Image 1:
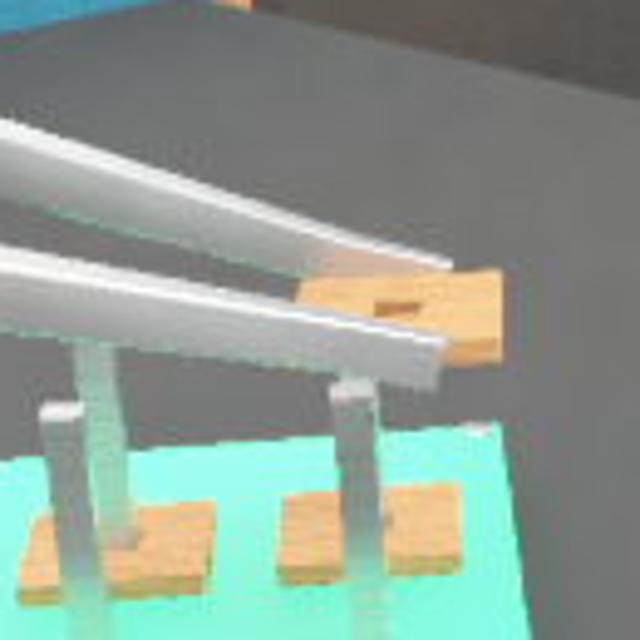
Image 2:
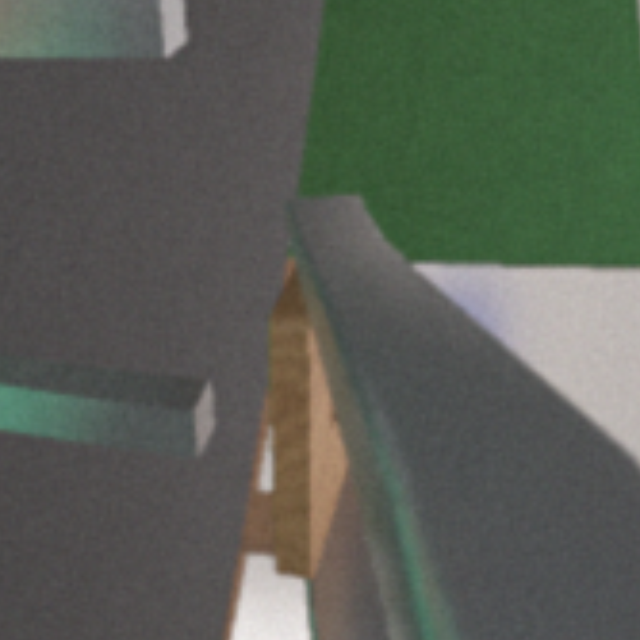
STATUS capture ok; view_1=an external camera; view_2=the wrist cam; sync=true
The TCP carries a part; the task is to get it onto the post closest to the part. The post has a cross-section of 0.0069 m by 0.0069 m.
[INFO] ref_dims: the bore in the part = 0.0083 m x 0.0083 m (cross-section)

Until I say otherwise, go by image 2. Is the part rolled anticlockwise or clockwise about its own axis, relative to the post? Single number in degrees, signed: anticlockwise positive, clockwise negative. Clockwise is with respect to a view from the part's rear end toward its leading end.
-3
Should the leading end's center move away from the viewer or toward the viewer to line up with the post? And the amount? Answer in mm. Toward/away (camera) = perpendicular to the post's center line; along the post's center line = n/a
toward, 7 mm
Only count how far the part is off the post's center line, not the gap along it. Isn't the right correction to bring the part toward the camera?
Yes
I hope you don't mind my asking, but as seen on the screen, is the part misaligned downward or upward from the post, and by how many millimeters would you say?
Upward, 6 mm
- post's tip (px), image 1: (350, 391)
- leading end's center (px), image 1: (400, 332)
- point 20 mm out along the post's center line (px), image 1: (341, 281)
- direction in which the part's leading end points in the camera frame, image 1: [0.01, 0.93, 0.37]
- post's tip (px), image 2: (204, 418)
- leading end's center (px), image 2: (302, 382)
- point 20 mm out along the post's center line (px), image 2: (371, 433)
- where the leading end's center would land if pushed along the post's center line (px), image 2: (224, 376)
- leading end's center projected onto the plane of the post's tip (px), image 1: (404, 386)
